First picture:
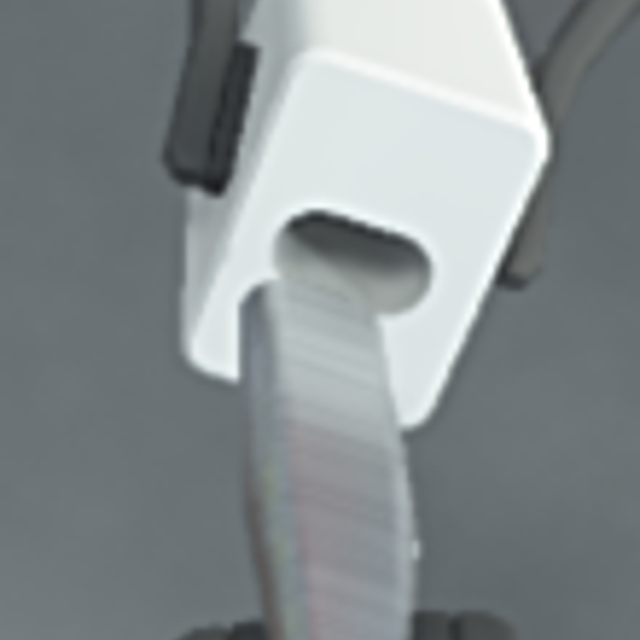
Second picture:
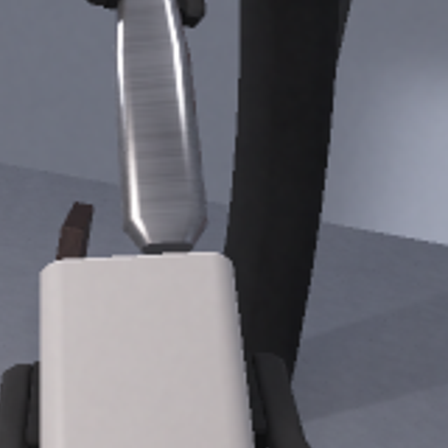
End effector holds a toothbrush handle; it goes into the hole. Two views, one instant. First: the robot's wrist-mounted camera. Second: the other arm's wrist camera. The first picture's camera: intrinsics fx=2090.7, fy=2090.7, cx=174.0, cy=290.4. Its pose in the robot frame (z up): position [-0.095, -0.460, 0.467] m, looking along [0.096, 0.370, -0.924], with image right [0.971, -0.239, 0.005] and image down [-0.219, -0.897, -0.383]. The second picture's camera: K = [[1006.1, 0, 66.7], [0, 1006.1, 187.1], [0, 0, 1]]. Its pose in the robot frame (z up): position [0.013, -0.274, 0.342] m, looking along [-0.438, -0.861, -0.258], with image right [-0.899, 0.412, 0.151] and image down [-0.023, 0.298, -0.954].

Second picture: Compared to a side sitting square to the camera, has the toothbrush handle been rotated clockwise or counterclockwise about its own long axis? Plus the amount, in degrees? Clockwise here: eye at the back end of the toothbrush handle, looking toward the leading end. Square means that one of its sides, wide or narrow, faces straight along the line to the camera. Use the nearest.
counterclockwise, 1°
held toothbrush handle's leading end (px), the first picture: (309, 304)
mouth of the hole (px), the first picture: (352, 264)
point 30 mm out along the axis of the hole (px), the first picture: (371, 426)
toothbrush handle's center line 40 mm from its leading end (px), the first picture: (332, 555)
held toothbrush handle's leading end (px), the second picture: (167, 248)
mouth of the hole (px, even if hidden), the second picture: (140, 316)
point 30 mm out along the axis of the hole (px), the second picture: (130, 147)
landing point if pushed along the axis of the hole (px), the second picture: (172, 315)
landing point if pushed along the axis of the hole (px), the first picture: (305, 250)
